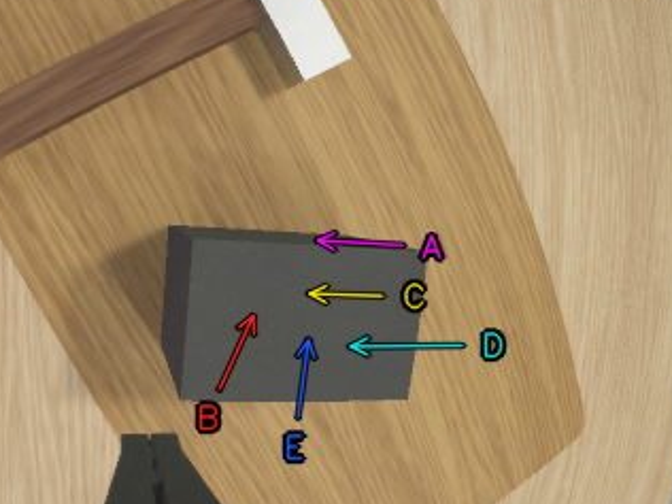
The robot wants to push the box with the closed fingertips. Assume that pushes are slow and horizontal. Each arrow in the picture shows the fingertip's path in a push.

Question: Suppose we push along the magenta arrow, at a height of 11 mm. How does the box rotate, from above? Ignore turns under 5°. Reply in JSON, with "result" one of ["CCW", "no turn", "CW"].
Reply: {"result": "CCW"}
